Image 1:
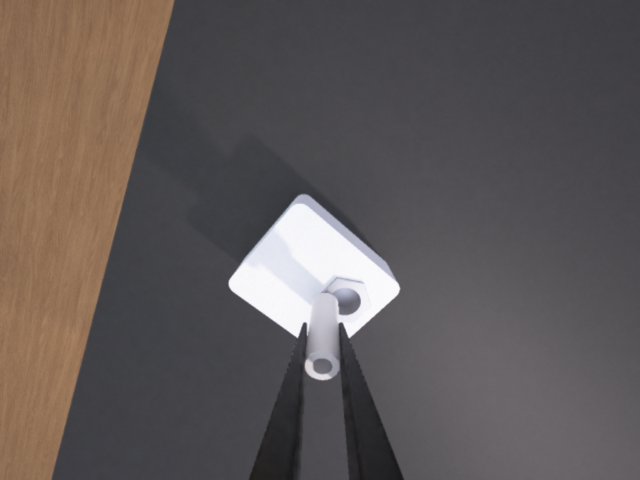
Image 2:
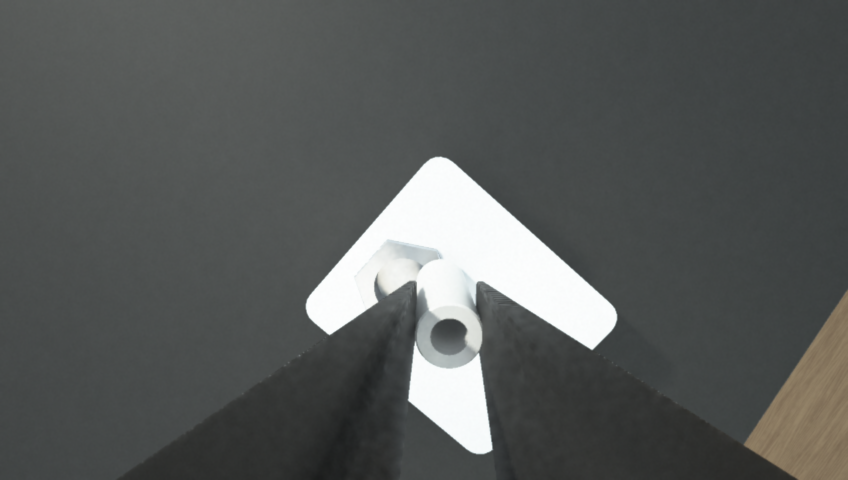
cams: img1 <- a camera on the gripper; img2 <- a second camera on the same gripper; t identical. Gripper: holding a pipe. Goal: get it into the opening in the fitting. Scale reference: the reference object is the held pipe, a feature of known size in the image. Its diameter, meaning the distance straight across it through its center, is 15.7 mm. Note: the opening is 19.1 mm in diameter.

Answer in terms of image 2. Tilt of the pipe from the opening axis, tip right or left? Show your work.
Tip at (441, 283)
30 mm back along its center line: (445, 312)
If it were straight, that would be at (442, 312)
The difference has a component of 3.5 px right
At about 3.85 px/mm, that's 3.5 / 3.85 = 0.9 mm
Its rear end leans asin(0.9 / 30) = 2° that way, so its tip points left
So: left

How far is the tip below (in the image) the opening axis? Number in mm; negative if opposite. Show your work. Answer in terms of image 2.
Tip at (441, 283), opening at (403, 287)
Gap along the axis ≈ 0.4 mm
Pushed straight in, it lands at (441, 283)
Its miss has a component of 4.5 px up in the image
Scale that way ≈ 3.04 px/mm
Offset = 4.5 / 3.04 = 1.5 mm
So: -1.5

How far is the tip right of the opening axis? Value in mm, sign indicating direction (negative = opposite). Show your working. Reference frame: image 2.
Tip at (441, 283), opening at (403, 287)
Gap along the axis ≈ 0.4 mm
Pushed straight in, it lands at (441, 283)
Its miss has a component of 37.5 px right
Scale that way ≈ 3.13 px/mm
Offset = 37.5 / 3.13 = 12.0 mm
So: 12.0
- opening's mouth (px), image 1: (345, 301)
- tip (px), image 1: (324, 304)
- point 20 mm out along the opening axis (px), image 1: (348, 322)
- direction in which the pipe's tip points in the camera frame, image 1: [0.04, -0.33, 0.94]
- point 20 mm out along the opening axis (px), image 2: (399, 305)
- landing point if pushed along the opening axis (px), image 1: (324, 303)
